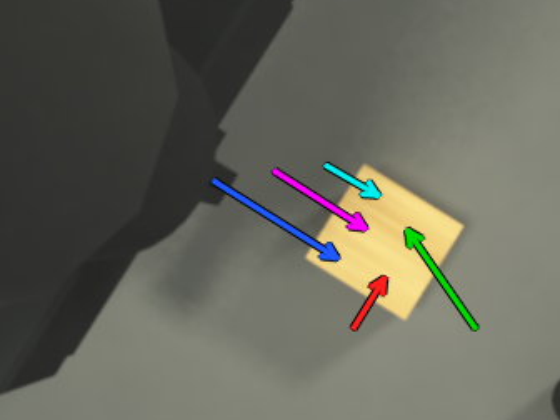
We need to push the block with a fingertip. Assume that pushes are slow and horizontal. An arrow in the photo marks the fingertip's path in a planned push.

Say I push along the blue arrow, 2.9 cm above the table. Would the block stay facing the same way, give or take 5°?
No.

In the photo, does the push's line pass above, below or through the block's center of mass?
Below it

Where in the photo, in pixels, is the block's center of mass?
(386, 242)

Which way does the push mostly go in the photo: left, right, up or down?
right
